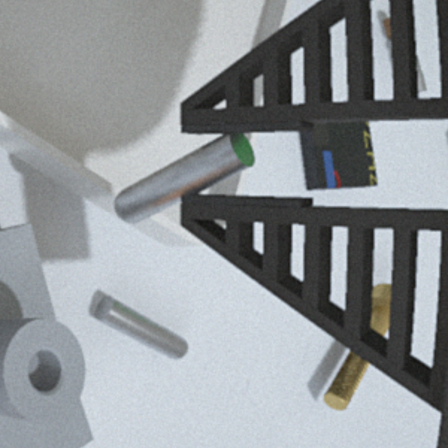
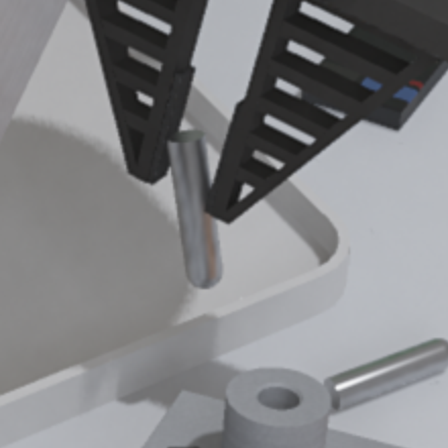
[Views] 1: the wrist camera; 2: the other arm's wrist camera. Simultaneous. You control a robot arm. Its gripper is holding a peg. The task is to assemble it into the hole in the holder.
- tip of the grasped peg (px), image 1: [120, 211]
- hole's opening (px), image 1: [47, 371]
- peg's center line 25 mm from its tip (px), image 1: [220, 159]
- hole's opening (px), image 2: [278, 396]
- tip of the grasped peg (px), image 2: [206, 287]
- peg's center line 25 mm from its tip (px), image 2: [189, 161]
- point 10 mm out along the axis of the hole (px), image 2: [284, 346]
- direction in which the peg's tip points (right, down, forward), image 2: [0.09, 0.87, 0.49]
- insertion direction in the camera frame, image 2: [-0.11, 0.83, 0.55]
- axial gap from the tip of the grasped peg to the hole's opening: 2.3 mm
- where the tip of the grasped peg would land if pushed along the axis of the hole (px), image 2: [206, 297]
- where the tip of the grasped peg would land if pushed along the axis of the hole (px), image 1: [111, 213]
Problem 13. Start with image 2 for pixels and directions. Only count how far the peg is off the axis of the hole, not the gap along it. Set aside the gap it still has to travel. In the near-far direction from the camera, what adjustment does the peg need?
Move it nearer the camera.
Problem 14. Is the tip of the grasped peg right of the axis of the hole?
no
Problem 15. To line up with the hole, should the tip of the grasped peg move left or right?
right
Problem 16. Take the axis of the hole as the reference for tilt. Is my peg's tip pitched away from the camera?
No.
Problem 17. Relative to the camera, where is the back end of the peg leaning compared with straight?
Away from the camera
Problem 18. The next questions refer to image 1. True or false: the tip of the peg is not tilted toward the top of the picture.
True
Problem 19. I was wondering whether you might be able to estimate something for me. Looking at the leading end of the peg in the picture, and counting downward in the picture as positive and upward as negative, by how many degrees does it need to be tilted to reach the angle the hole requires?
-12°
